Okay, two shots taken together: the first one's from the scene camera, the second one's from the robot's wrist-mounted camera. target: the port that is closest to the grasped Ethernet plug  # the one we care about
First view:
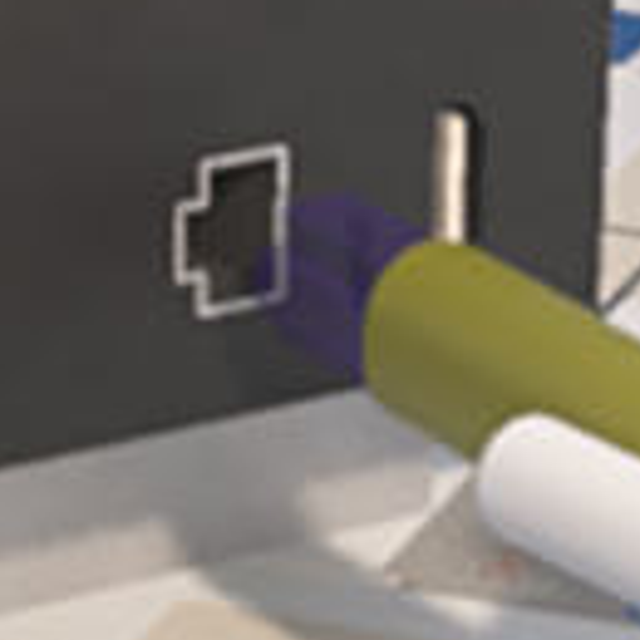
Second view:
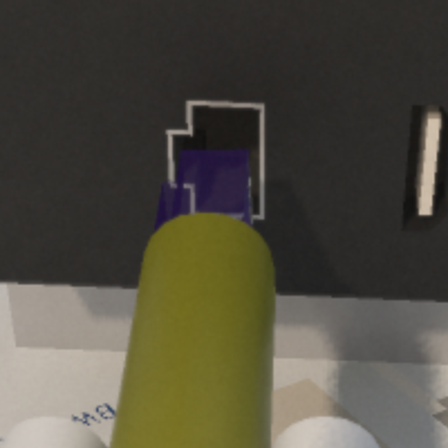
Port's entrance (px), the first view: (242, 231)
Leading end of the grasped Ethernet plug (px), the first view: (310, 263)
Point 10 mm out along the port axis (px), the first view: (311, 265)
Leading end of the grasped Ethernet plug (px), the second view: (219, 201)
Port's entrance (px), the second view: (226, 161)
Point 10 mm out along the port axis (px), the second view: (219, 202)
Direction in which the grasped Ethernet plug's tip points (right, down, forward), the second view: [-0.03, -0.69, 0.73]
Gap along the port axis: 10 mm
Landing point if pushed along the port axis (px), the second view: (226, 159)
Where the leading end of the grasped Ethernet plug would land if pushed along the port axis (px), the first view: (241, 229)
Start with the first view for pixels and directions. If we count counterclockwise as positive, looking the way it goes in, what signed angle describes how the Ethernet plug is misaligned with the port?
3.2°
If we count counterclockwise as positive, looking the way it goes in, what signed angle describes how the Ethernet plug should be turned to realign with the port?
-3.2°
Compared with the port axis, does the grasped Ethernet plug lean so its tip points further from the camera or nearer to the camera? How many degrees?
2.8 degrees nearer
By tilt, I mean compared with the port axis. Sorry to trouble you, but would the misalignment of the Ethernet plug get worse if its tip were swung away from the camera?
No
